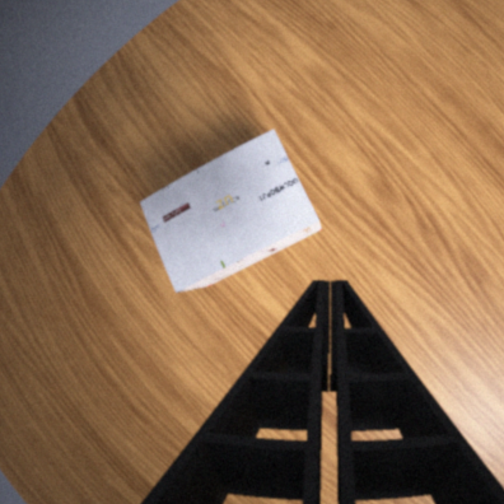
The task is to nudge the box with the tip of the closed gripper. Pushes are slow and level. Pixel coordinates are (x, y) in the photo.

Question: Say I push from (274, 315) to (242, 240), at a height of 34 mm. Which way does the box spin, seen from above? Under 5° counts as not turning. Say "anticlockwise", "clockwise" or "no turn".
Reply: no turn
